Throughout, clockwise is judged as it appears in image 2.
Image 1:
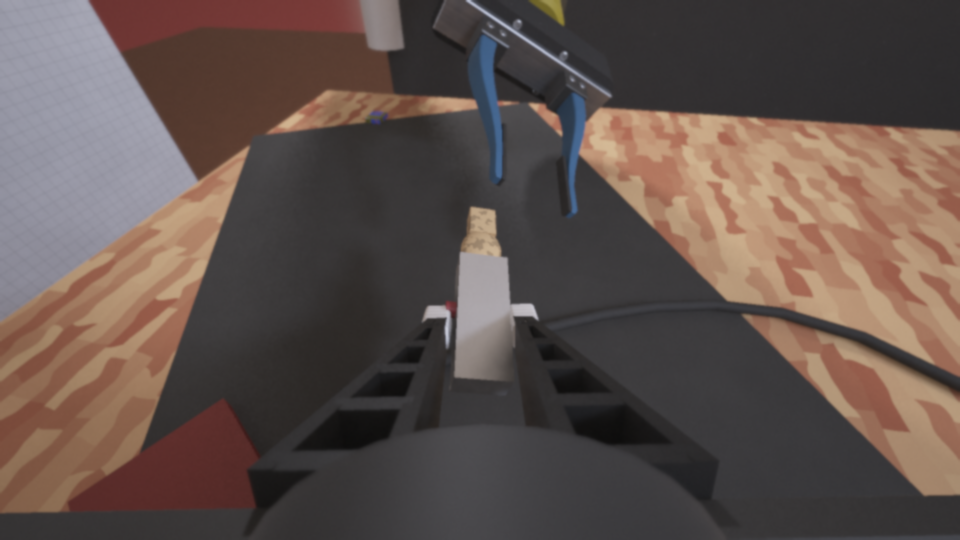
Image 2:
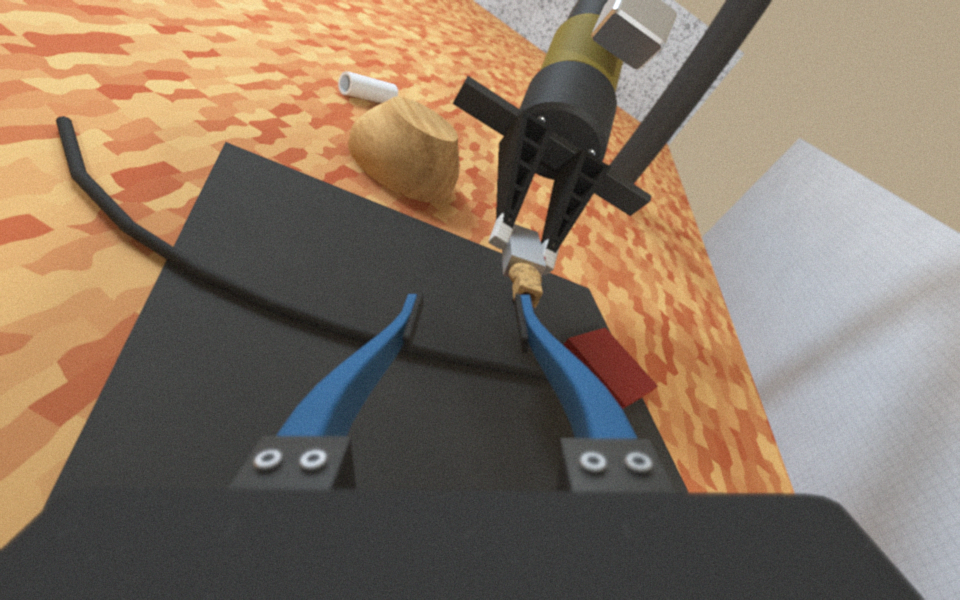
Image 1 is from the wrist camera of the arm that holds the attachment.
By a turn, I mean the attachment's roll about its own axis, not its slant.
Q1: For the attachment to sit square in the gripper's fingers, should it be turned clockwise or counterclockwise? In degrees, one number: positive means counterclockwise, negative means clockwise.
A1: -11
